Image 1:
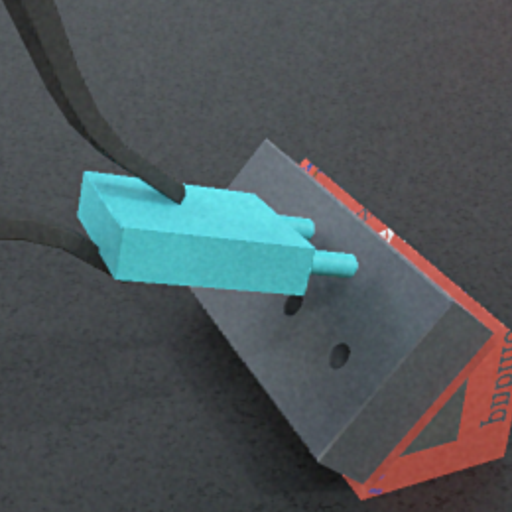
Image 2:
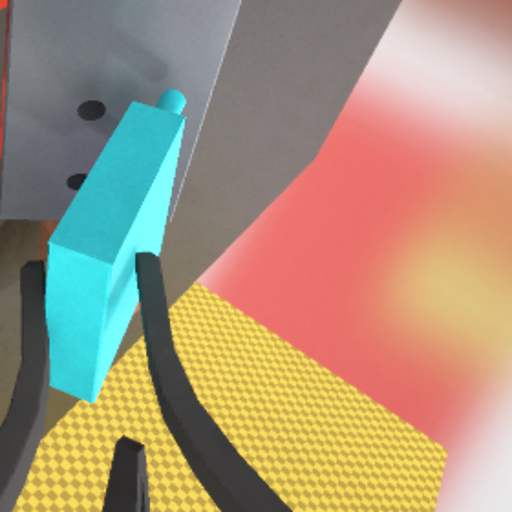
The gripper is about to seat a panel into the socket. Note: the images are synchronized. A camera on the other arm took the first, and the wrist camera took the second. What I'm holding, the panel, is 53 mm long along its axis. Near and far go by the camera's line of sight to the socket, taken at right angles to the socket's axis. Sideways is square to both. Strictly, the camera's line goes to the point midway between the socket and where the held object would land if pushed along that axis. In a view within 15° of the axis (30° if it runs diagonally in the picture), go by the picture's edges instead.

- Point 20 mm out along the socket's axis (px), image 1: x=255, y=290
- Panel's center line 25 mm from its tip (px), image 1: x=228, y=236
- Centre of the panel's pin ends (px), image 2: x=166, y=142
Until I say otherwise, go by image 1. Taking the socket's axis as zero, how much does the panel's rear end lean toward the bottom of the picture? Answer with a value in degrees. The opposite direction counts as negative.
26
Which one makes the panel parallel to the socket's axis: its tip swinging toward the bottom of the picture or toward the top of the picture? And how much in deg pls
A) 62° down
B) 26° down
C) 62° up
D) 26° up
B
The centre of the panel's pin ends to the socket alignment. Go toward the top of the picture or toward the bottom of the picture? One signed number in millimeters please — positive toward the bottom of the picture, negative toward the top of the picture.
17.2
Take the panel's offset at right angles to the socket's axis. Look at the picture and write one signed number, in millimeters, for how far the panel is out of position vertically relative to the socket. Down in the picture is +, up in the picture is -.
-17.2 mm
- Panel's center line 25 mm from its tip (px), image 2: x=128, y=217
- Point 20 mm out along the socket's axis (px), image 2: x=92, y=219
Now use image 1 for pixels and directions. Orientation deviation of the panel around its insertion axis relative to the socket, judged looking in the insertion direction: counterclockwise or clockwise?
counterclockwise
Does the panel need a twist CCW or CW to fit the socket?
It needs a 4° twist CW.
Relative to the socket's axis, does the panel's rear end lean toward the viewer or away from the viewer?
Away
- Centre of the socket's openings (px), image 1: x=315, y=329
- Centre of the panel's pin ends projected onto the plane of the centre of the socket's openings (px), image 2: x=162, y=125
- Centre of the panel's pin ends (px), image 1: x=330, y=247
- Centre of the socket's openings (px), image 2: x=85, y=148
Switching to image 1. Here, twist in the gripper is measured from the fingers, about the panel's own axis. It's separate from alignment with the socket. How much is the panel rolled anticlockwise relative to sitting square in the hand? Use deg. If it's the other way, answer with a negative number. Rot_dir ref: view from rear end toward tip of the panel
-8
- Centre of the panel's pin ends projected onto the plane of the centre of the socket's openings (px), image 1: x=344, y=257
